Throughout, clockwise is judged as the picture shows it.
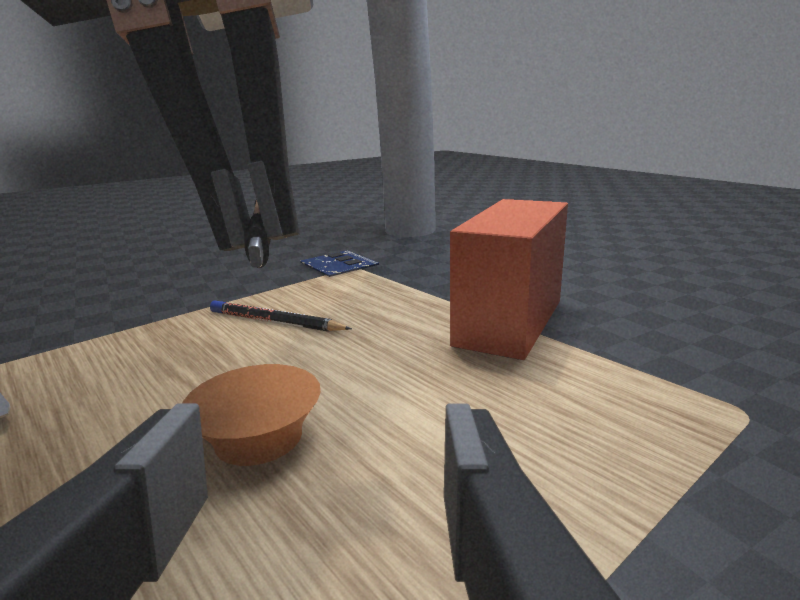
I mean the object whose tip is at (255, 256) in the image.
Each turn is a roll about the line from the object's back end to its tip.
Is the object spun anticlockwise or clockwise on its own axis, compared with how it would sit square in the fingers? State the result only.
clockwise
